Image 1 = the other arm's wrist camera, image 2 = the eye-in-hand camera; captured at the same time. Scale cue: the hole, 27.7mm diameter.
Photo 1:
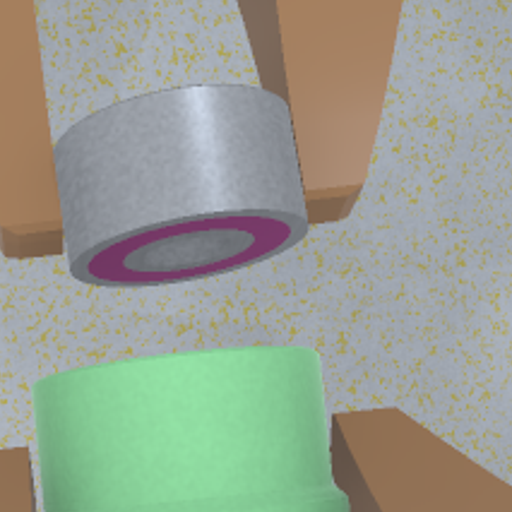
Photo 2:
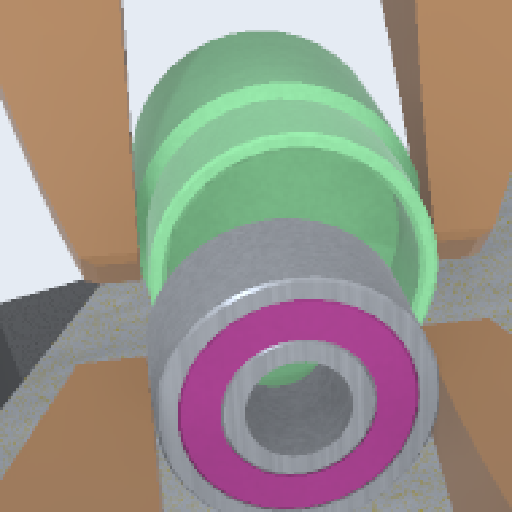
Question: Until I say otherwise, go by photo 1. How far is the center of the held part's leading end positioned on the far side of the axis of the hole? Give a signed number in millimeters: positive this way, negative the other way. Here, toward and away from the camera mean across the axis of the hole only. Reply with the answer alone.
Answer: 2.0
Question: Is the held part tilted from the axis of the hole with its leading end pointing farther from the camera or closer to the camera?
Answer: Closer
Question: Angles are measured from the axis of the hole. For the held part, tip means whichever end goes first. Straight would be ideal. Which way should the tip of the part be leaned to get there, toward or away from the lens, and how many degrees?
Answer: Away from the lens, 4.0°
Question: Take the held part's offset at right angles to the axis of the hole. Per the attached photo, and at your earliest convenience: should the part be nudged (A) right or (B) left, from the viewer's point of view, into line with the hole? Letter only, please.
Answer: B
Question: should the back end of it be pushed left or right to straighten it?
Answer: right
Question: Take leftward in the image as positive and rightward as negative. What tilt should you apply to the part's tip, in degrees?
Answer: 3.3°
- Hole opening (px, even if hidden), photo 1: (173, 369)
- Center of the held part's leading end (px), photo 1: (188, 251)
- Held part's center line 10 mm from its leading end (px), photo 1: (174, 164)
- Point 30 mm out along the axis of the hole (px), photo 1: (144, 96)
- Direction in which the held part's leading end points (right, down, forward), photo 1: [0.16, 0.99, -0.07]
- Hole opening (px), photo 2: (294, 277)
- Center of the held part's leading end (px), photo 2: (277, 342)
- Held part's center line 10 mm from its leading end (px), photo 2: (293, 392)
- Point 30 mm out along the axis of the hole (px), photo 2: (331, 399)
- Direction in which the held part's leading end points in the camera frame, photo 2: [-0.11, -0.54, 0.83]
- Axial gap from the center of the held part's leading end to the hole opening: 13.0 mm
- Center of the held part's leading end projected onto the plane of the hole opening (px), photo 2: (265, 294)
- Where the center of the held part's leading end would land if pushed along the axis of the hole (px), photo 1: (200, 367)
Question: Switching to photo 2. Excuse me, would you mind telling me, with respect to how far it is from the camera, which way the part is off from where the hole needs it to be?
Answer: Too far from the camera
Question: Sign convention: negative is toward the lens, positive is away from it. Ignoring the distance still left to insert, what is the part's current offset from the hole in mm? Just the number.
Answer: 1.0
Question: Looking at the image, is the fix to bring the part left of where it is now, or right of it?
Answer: The fix is to bring it right.
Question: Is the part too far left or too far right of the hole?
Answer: left
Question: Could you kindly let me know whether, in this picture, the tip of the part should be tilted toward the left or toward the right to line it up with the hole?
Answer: The tip should be tilted toward the right.
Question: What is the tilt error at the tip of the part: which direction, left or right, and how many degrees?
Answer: Left, 1.8°
